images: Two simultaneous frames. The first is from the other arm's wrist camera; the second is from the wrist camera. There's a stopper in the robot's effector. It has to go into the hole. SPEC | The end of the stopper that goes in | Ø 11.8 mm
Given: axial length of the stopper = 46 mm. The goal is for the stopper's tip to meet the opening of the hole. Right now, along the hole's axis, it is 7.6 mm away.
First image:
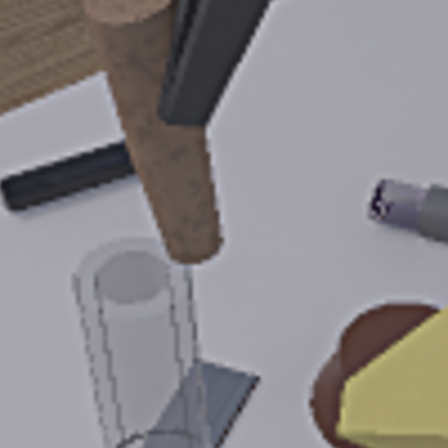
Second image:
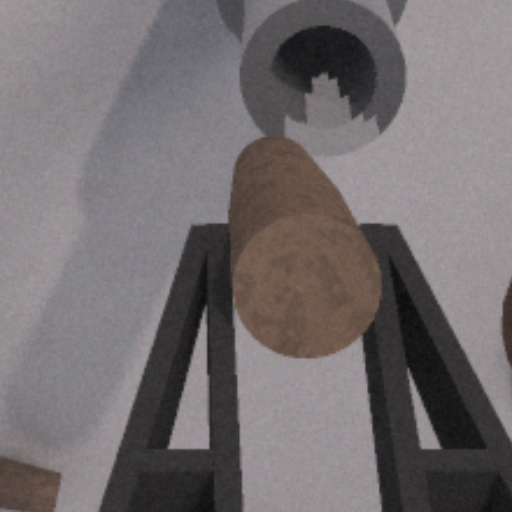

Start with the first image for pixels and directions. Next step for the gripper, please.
Tilt the stopper's rear end 6.7° to the right, pivoting on its tip. Shift the stopper 10.4 mm to the left and 2.5 mm away from the viewer. Then guide it straight in.
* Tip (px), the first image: (194, 245)
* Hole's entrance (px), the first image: (132, 277)
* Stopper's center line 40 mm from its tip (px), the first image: (138, 30)
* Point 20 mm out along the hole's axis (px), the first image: (118, 181)
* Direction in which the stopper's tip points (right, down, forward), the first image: [0.18, 0.64, 0.75]
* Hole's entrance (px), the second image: (322, 77)
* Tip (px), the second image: (273, 175)
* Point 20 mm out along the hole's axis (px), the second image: (328, 126)
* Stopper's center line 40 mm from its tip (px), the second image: (301, 269)
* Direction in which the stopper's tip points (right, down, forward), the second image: [0.00, -0.15, 0.99]
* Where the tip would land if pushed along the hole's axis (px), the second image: (273, 155)
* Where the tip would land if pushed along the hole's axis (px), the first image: (198, 280)

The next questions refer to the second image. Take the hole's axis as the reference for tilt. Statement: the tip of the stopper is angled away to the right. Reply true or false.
false

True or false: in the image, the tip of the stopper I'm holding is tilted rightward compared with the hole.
False
